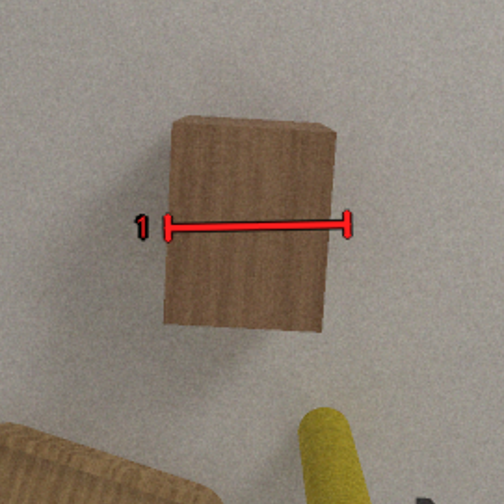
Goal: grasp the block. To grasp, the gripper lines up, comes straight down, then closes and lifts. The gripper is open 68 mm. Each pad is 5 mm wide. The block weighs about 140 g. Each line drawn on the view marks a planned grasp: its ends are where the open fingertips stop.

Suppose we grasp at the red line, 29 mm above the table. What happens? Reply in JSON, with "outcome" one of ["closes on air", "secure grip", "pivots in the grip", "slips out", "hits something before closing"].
{"outcome": "secure grip"}
